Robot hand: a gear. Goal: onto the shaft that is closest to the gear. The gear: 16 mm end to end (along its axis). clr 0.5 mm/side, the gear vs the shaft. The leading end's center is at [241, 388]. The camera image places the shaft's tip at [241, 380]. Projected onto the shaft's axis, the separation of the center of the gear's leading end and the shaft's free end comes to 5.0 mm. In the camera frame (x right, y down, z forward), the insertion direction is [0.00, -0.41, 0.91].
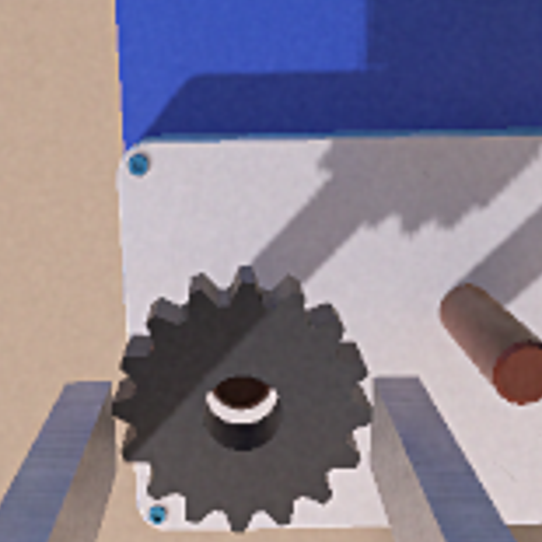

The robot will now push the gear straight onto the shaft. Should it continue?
Yes. It's lined up and straight, so slide it straight on.
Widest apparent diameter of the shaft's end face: 55 px
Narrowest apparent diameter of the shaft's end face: 53 px
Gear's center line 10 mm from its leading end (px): [242, 404]
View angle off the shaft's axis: 16°
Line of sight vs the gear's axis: 17°
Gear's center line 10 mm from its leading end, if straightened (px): [241, 404]
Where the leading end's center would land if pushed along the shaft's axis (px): [241, 381]
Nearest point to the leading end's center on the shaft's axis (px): [241, 387]
